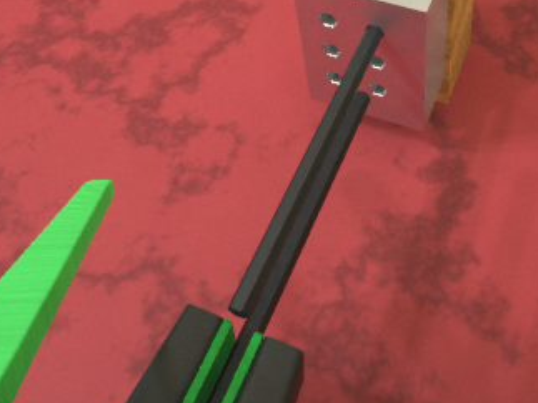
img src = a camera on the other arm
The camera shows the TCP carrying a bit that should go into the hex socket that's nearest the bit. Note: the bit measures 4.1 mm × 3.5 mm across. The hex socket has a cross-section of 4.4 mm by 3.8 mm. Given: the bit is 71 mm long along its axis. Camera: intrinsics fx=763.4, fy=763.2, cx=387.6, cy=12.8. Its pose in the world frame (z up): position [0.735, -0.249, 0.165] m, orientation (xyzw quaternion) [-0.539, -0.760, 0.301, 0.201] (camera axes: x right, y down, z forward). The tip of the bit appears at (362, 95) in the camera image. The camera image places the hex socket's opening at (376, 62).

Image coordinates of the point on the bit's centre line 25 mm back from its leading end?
(318, 190)
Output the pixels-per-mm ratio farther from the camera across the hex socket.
2.5
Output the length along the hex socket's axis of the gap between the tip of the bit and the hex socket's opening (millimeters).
10.0
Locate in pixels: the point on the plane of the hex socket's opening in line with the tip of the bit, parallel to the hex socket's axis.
(378, 62)
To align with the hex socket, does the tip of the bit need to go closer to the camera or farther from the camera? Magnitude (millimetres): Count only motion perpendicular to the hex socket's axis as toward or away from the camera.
0.4 mm farther
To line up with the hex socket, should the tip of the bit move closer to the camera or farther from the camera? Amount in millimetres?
0.4 mm farther
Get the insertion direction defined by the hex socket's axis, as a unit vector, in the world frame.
[-1.00, 0.00, 0.00]
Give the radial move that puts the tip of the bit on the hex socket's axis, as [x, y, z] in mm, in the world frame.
[0.0, -0.6, -0.3]
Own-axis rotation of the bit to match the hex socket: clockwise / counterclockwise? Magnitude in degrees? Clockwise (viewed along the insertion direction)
Hard to tell from this view: somewhere between 24 degrees clockwise and 14 degrees counterclockwise. I'd look again from closer, or from another side.
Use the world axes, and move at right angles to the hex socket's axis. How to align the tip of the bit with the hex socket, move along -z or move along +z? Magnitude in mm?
0.3 mm -z
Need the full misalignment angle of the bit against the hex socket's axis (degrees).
0
